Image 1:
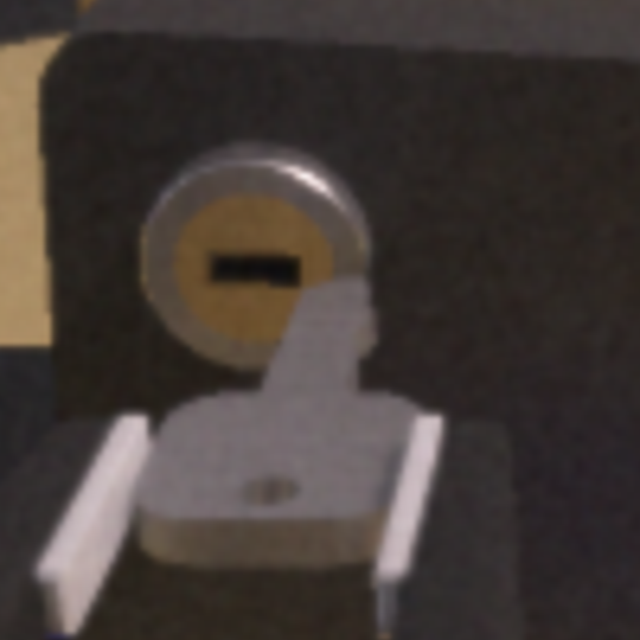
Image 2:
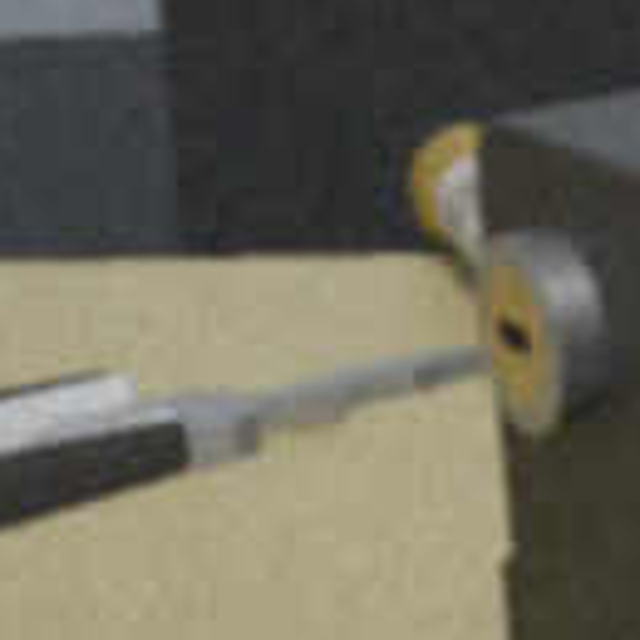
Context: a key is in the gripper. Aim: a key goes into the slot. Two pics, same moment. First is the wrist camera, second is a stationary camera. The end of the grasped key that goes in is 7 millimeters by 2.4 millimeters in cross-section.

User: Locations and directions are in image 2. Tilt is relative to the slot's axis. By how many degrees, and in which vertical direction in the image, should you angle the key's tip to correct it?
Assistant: 2° down

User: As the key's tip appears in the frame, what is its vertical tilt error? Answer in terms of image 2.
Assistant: Tip tilted up

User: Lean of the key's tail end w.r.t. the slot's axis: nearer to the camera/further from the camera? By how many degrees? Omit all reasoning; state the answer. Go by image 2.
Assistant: 6° further

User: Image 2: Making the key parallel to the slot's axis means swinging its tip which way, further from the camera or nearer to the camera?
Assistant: further

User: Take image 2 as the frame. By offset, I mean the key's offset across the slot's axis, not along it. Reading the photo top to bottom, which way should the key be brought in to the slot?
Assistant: Toward the top

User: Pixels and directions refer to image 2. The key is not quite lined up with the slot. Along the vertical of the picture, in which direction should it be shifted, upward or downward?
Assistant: Upward

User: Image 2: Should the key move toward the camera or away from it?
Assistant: away

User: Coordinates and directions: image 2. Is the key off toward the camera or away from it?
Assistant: toward
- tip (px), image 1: [353, 291]
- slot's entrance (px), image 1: [254, 269]
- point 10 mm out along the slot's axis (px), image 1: [242, 311]
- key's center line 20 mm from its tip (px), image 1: [312, 401]
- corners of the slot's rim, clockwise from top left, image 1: [208, 250], [300, 254], [300, 287], [208, 283]
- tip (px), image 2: [481, 359]
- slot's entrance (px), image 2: [514, 336]
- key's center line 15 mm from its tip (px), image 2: [322, 398]
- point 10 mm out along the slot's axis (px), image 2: [415, 356]
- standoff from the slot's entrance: 7.1 mm
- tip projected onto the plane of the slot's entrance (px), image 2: [552, 344]
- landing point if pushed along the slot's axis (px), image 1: [358, 261]
